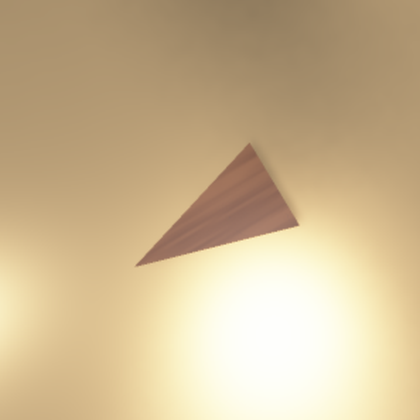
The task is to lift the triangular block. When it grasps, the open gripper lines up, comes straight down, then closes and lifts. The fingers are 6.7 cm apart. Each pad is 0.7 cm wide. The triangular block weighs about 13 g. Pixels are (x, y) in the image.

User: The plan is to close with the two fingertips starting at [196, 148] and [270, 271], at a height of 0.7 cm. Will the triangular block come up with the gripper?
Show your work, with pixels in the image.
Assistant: Way in: clear.
The fingers overlap it by 0.6 cm from their tips.
Width at the pads: 3.1 cm
Once gripped, the pads press on it about 15° from head-on.
Weight: about 13 g
Center of mass: [230, 211], 0.2 cm horizontally from the middle of where it's gripped
The pads can hold that.
Answer: Yes
